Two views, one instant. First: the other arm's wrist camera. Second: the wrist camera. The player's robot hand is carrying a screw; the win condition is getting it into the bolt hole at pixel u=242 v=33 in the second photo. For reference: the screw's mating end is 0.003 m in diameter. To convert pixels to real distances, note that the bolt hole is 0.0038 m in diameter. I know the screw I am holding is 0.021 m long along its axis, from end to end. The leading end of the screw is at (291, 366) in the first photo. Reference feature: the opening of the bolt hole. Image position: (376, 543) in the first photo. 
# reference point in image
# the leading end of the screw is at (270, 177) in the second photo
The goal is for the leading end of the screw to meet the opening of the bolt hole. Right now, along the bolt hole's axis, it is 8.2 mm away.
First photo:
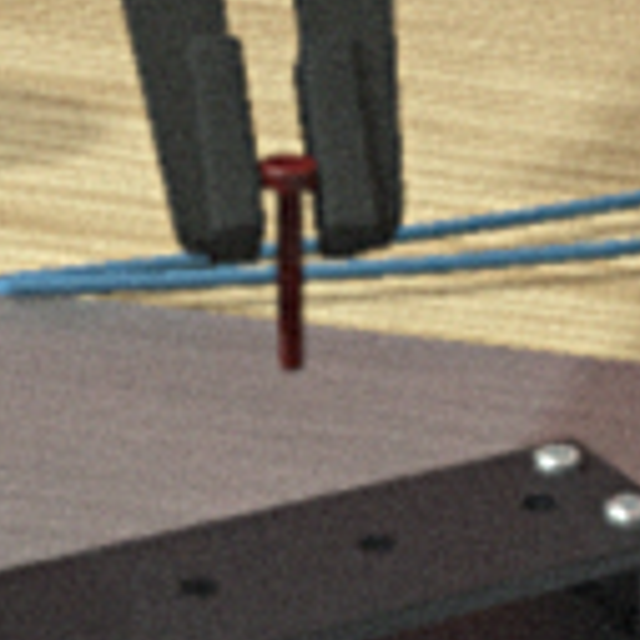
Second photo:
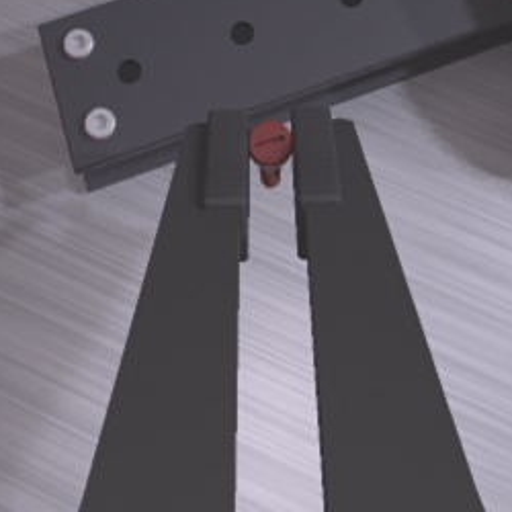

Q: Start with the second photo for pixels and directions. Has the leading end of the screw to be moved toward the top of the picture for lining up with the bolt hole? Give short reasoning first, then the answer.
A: Leading end at (270, 177), bolt hole at (242, 33)
Gap along the axis ≈ 8.2 mm
Pushed straight in, it lands at (270, 189)
Its miss has a component of 155.8 px toward the bottom of the picture
Scale that way ≈ 6.62 px/mm
Offset = 155.8 / 6.62 = 23.5 mm
=> yes

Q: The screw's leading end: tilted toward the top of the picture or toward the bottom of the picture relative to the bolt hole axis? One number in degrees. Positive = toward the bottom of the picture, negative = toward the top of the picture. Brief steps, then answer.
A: Leading end at (270, 177)
20 mm back along its center line: (270, 145)
If it were straight, that would be at (270, 145)
The difference has a component of 0.0 px toward the top of the picture
At about 8.13 px/mm, that's 0.0 / 8.13 = 0.0 mm
Its upper end leans asin(0.0 / 20) = 0° that way
=> 0

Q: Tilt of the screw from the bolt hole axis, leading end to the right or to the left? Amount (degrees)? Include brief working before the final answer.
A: Leading end at (270, 177)
20 mm back along its center line: (270, 145)
If it were straight, that would be at (270, 145)
The difference has a component of 0.0 px to the left
At about 7.95 px/mm, that's 0.0 / 7.95 = 0.0 mm
Its upper end leans asin(0.0 / 20) = 0° that way
=> 0°
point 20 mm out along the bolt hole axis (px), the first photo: (377, 350)
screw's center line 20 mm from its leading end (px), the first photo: (288, 176)
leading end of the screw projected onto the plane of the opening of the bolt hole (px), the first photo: (292, 440)
